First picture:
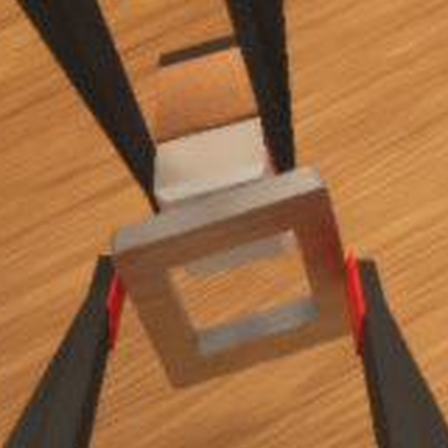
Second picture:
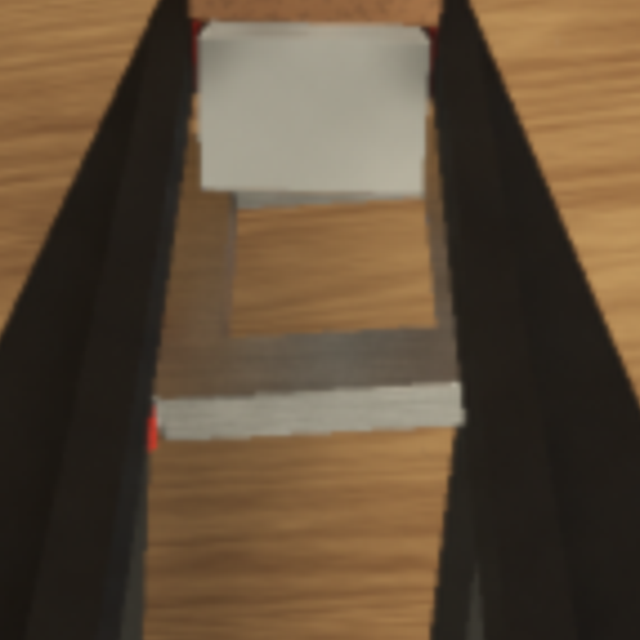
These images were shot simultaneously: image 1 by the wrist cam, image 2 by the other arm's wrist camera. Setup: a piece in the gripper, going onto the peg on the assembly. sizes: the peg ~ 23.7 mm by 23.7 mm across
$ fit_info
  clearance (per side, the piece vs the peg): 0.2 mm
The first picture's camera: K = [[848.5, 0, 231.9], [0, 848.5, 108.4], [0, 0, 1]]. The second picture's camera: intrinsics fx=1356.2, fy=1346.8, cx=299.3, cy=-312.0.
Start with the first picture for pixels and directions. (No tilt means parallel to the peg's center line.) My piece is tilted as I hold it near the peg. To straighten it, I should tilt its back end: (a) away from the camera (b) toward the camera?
b
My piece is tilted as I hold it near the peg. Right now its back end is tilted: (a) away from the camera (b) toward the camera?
a
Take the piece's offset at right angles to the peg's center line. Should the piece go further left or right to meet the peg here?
left
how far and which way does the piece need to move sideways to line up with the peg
1.9 mm left
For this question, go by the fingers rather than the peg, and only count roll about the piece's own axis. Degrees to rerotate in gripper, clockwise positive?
+15.1°
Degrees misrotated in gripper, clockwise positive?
-15.1°
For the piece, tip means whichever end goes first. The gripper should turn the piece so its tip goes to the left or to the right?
So the tip goes to the right.
